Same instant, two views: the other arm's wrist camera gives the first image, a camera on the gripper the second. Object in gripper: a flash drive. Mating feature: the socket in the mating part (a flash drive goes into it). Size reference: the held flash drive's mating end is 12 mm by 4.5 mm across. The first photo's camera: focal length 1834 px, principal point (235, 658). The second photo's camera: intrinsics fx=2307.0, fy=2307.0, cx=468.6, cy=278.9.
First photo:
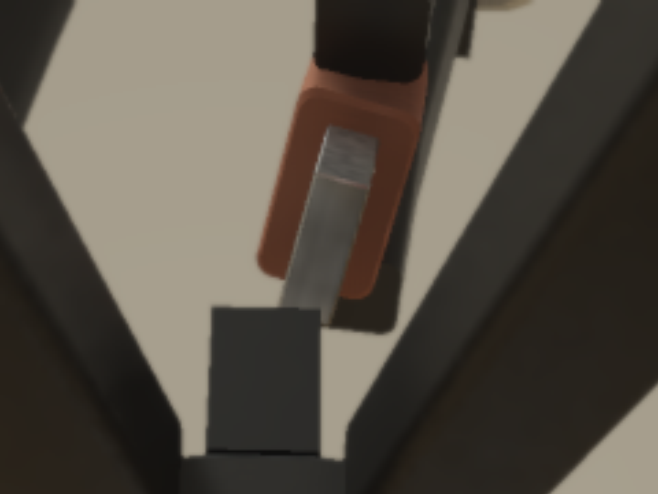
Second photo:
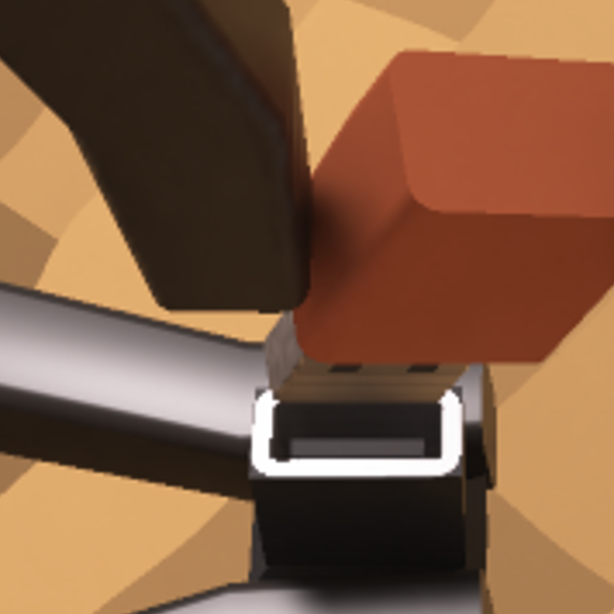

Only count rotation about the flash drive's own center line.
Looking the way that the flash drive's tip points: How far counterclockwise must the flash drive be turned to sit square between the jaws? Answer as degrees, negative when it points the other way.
-10.3

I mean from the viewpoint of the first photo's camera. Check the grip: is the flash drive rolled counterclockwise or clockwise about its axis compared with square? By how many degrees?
clockwise, 10.3 degrees
